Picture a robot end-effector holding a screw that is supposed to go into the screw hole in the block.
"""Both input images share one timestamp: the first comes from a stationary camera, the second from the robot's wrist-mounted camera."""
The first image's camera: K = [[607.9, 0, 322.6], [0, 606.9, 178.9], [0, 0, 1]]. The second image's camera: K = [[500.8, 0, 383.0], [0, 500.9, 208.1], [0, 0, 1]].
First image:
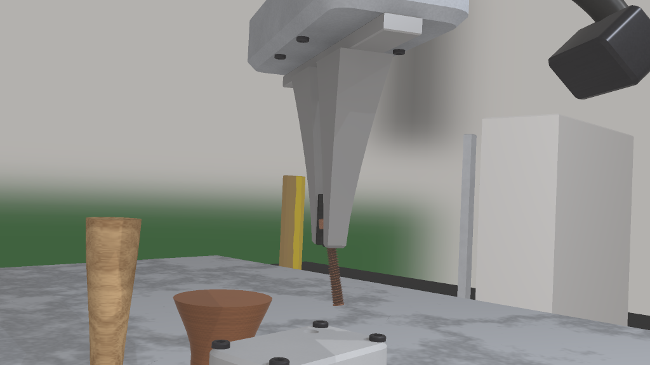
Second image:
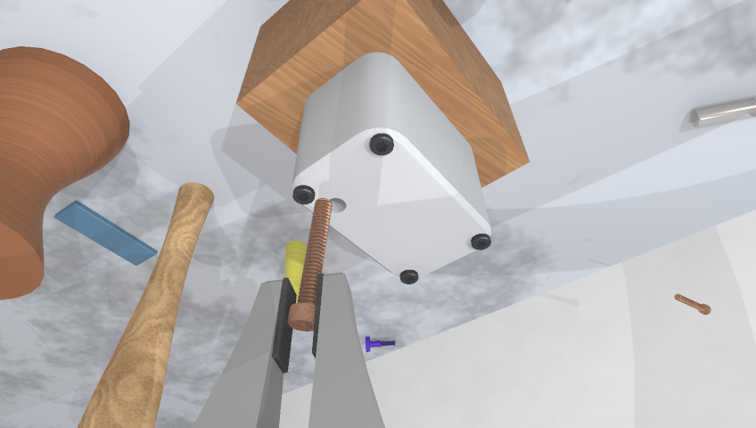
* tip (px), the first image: (338, 305)
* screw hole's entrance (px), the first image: (310, 331)
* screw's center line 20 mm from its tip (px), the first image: (332, 256)
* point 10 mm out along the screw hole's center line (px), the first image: (311, 306)
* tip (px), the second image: (323, 202)
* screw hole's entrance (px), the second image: (335, 205)
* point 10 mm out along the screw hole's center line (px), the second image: (334, 229)
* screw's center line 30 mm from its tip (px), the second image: (307, 301)
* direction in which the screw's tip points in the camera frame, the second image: [0.06, -0.81, 0.58]
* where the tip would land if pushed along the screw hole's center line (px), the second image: (325, 177)
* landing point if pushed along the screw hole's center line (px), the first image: (337, 330)
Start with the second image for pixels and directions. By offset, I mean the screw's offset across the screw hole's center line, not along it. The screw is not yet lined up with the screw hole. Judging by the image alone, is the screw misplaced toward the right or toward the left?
Toward the left
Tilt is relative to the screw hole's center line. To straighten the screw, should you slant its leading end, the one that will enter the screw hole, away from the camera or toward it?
away
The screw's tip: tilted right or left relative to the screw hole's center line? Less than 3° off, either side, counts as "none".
right
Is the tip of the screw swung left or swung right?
It's swung right.
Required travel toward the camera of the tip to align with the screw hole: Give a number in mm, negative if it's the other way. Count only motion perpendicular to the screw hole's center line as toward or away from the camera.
-11
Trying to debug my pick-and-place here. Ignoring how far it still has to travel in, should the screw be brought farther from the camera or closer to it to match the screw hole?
Farther
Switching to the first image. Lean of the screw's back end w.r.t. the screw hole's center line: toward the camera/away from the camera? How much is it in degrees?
away, 3.6°
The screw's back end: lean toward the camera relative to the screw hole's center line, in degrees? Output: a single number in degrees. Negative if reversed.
-3.6
